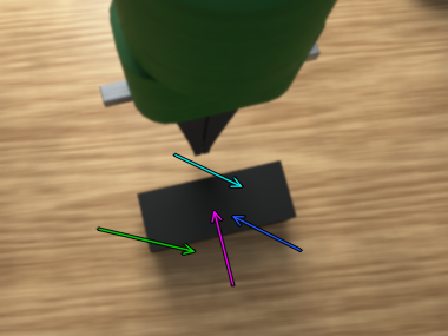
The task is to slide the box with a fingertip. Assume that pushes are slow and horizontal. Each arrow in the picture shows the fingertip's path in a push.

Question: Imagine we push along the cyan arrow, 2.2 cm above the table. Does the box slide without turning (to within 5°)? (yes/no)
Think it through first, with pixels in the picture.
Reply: The push goes from (175, 154) to (241, 186).
In the picture, it goes mostly right.
The center of mass is at (214, 208).
The push's line passes above the center of mass.
Pushing right, above the center of mass, turns it clockwise.
Answer: no
